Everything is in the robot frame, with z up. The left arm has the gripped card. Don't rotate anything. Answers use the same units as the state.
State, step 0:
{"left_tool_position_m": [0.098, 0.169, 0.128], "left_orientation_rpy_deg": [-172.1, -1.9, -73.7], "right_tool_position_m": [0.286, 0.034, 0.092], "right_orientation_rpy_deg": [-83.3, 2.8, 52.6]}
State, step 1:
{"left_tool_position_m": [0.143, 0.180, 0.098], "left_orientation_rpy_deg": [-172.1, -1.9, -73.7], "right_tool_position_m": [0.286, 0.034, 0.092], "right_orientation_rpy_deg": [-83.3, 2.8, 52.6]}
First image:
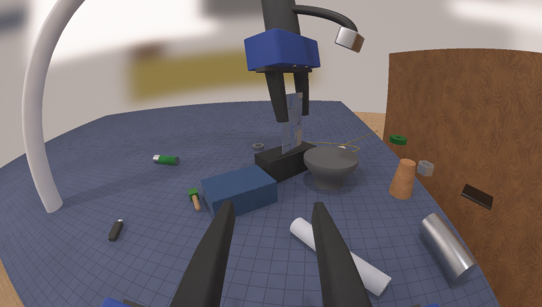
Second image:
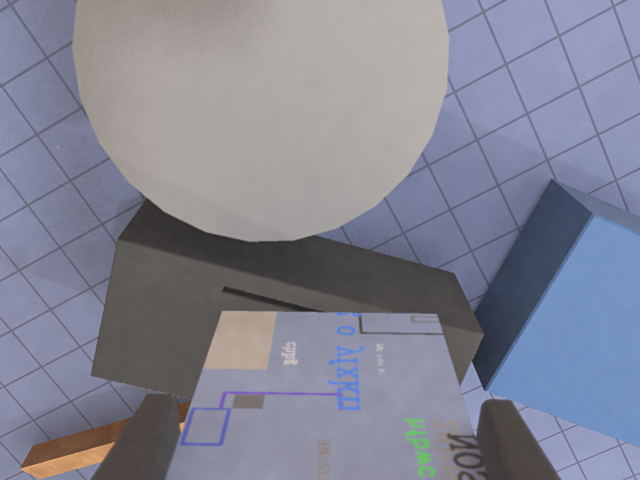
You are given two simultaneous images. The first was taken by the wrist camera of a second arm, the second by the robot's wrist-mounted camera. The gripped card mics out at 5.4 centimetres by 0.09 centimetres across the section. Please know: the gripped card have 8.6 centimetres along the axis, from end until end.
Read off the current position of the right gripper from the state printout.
[0.286, 0.034, 0.092]
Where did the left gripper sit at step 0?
[0.098, 0.169, 0.128]
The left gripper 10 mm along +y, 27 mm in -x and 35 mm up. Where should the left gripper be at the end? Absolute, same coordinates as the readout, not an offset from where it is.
[0.116, 0.190, 0.133]
